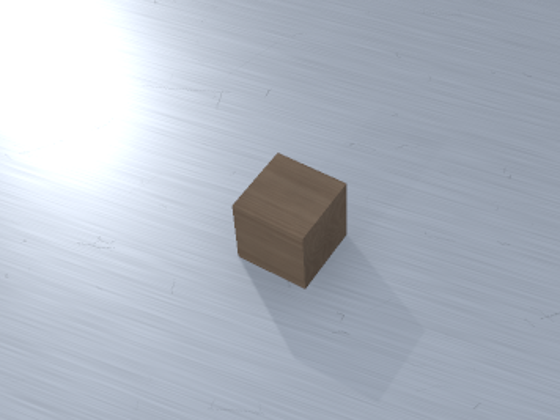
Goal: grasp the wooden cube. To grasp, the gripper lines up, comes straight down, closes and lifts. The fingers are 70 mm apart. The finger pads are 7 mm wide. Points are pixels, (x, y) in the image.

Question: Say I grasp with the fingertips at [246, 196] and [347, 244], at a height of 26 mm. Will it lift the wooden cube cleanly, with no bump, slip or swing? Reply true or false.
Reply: true
